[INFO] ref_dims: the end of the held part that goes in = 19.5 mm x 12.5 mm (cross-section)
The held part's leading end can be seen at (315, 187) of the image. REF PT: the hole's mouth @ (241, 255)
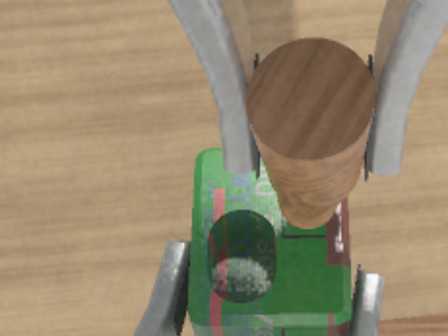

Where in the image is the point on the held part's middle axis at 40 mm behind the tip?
(311, 116)
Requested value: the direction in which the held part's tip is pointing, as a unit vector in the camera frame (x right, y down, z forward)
[0.03, 0.32, 0.95]
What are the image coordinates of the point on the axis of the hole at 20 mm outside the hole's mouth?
(237, 217)
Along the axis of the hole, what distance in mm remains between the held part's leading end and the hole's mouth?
14 mm
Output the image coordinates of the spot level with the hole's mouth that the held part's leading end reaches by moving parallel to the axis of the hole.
(314, 214)
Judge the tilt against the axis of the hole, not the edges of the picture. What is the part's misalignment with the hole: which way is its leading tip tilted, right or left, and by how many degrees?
Right, 3.0 degrees
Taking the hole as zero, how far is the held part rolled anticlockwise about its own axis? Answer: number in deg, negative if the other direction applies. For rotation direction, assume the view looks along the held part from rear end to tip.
-29.3
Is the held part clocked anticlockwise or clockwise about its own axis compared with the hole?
clockwise
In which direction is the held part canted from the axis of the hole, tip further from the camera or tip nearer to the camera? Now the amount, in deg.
further, 8.5°
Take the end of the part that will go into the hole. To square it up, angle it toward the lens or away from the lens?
Toward the lens
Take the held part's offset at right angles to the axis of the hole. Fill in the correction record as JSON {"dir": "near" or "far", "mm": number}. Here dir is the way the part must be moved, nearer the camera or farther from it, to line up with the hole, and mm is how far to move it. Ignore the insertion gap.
{"dir": "near", "mm": 9}
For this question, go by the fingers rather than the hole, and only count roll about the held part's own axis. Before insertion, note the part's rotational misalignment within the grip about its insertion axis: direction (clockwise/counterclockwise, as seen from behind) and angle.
Clockwise, 27.7°
